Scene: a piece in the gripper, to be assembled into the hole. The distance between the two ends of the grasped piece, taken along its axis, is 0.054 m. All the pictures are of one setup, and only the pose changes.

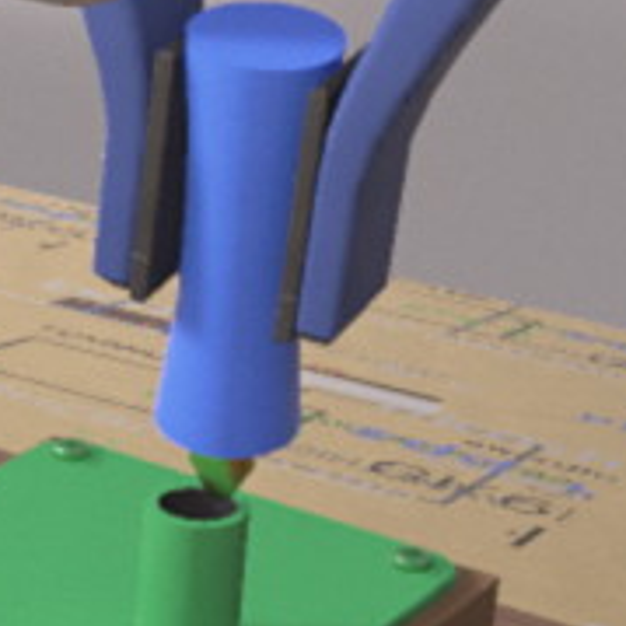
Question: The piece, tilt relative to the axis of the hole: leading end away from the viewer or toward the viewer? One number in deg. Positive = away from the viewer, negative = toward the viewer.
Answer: 9
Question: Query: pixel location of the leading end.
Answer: (219, 491)

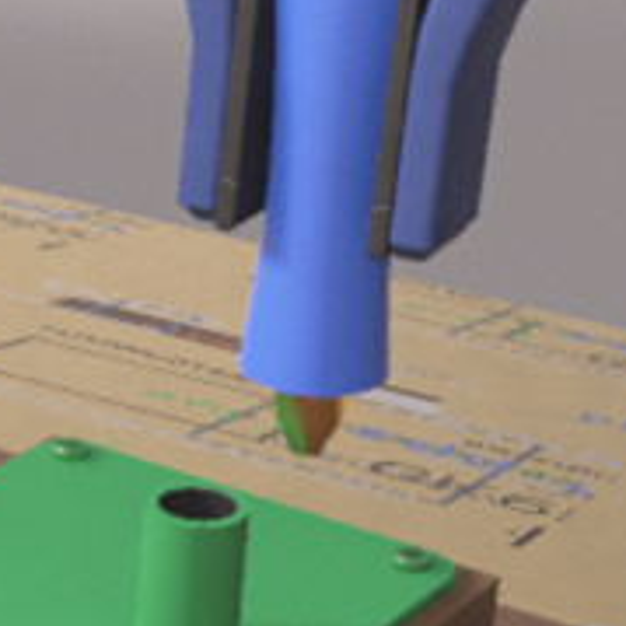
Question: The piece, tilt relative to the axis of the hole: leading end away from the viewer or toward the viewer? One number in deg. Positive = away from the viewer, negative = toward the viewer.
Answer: 0
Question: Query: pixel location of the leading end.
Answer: (305, 451)

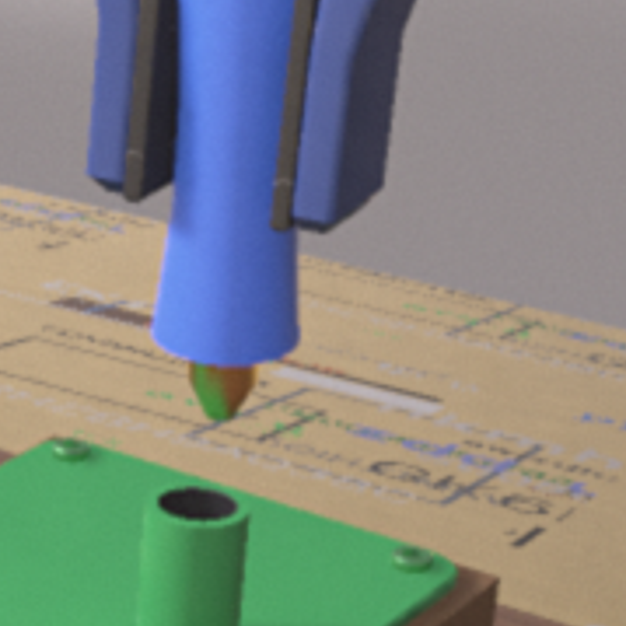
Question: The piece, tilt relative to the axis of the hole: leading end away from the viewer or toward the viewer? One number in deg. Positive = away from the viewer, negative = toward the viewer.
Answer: 3
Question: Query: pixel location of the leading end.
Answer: (220, 415)

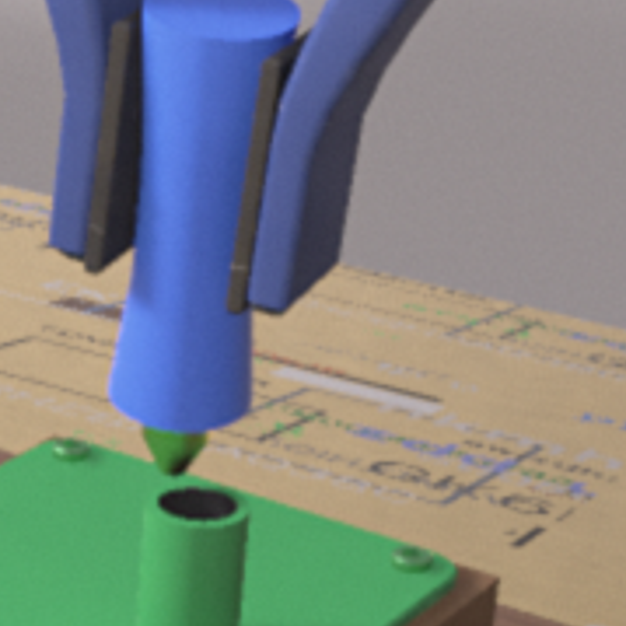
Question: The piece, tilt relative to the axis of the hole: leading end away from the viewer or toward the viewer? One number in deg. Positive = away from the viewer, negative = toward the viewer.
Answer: 7
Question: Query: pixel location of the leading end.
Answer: (172, 469)

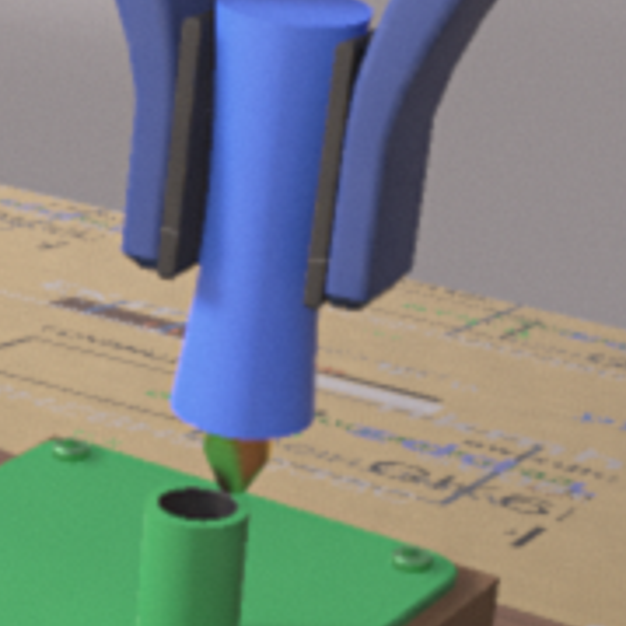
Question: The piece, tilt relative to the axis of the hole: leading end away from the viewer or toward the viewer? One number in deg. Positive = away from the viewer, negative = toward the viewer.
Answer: 0
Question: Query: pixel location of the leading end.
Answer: (232, 488)

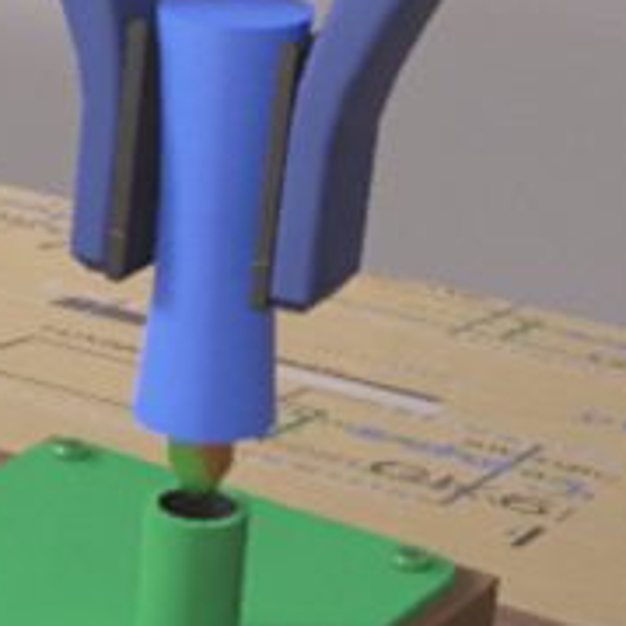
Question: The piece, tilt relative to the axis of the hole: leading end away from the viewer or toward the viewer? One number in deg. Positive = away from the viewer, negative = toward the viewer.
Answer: 0
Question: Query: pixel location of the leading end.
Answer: (198, 493)

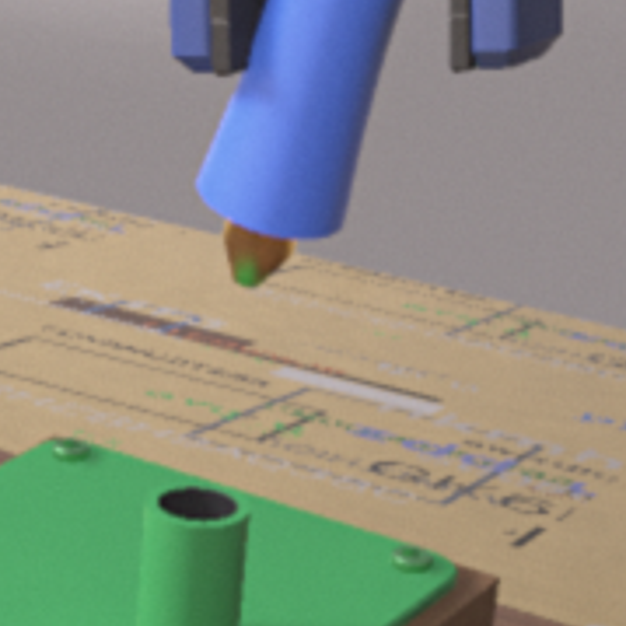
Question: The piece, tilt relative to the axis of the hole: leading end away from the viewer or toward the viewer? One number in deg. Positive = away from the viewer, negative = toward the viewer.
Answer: 7
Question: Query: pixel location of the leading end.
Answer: (246, 280)

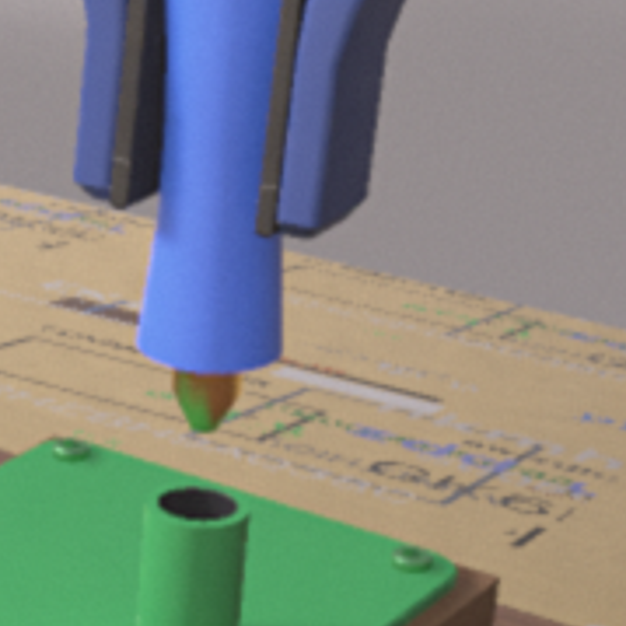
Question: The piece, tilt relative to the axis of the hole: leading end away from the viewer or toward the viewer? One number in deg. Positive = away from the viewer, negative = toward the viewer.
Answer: 0
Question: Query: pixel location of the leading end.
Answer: (203, 427)
